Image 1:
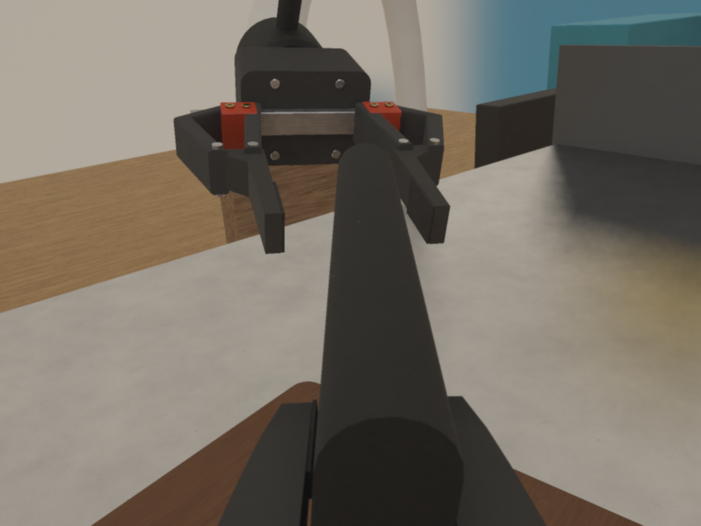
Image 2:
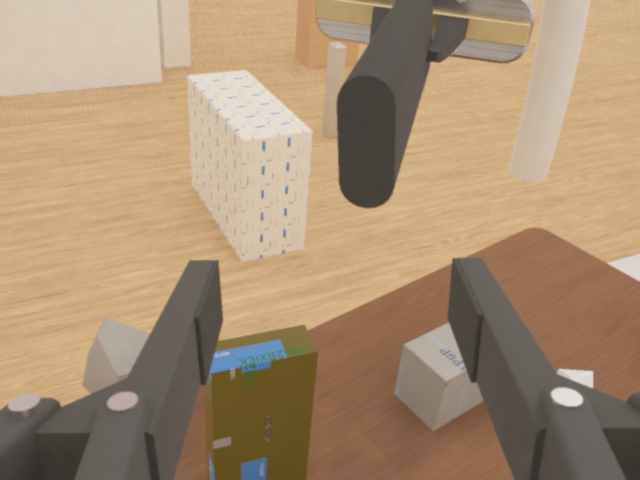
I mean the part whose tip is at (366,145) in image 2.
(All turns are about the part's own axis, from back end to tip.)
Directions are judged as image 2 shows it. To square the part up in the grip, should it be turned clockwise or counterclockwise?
Clockwise

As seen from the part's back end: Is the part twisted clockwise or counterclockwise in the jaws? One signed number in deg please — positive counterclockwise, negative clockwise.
-6.9

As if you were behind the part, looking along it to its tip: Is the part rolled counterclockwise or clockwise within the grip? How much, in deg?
6.9 degrees clockwise

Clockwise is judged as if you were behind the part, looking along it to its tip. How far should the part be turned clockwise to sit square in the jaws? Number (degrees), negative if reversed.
-6.9
